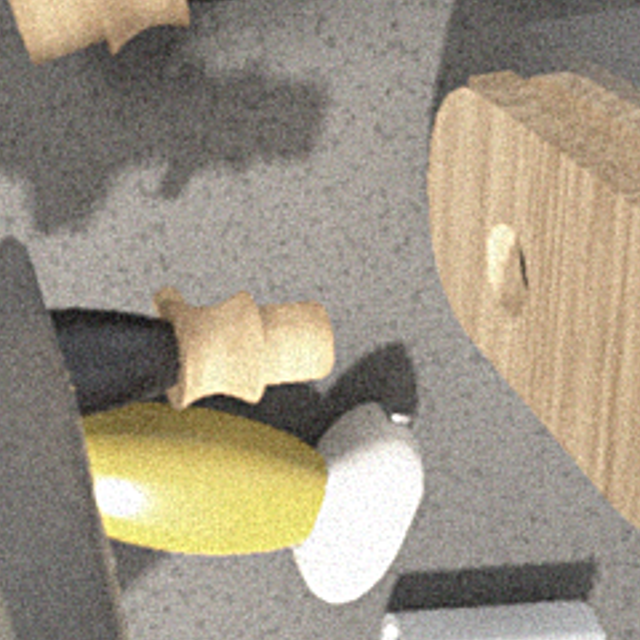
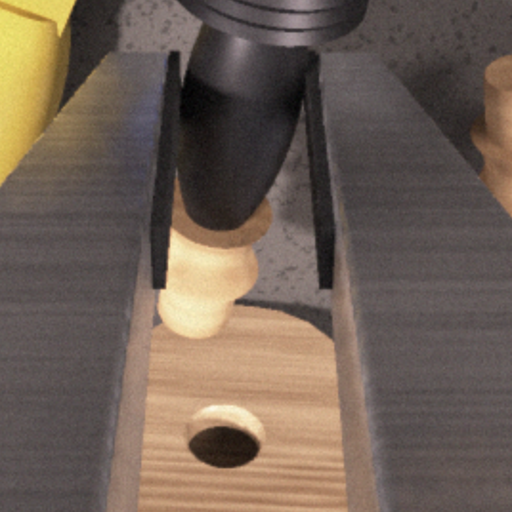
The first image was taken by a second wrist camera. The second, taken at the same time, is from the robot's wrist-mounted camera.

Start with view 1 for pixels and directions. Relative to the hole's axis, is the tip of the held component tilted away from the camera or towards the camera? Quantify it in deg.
away, 7 deg

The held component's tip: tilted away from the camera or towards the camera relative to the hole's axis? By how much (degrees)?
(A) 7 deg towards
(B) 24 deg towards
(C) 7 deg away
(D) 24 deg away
C

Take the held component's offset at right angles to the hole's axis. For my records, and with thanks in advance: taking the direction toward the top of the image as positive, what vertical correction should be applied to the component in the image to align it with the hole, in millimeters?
+4.9 mm

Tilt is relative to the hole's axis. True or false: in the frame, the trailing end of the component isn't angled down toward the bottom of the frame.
True

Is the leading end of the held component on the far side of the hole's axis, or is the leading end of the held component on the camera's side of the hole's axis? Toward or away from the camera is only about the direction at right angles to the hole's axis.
far side

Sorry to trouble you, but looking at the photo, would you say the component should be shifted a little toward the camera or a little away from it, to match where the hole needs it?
toward
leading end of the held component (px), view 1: (319, 338)
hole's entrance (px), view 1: (506, 271)
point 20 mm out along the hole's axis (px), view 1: (344, 295)
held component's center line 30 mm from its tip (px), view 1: (82, 362)
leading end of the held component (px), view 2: (193, 311)
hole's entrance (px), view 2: (224, 435)
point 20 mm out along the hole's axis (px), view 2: (234, 331)
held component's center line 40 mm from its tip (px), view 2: (247, 73)
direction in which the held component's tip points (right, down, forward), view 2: [-0.17, 0.79, 0.59]
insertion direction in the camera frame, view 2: [-0.07, 0.85, 0.52]
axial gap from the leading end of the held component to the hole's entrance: 23.1 mm
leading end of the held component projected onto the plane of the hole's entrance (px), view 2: (184, 432)
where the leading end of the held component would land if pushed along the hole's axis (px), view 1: (504, 311)

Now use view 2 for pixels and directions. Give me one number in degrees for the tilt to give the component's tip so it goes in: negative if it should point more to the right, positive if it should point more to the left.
-6°
